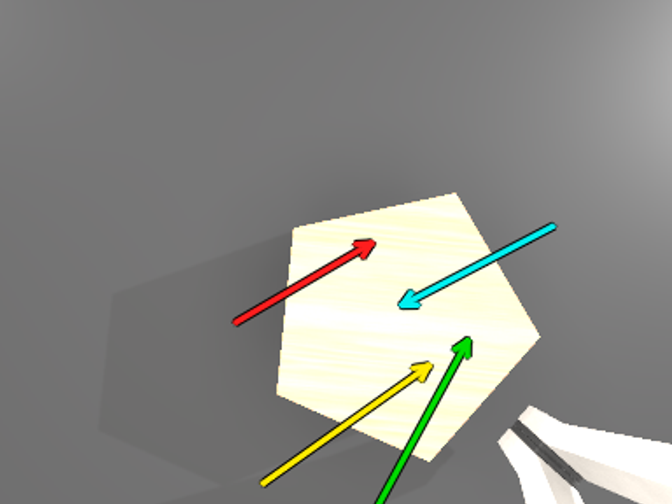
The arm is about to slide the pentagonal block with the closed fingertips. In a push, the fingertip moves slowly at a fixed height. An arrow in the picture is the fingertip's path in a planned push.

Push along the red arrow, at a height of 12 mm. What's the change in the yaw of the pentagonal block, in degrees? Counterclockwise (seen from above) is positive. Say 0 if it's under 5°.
-36

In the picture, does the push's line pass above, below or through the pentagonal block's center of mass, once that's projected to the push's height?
Above it

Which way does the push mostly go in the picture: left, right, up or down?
right

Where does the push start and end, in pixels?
From (235, 322) to (371, 243)
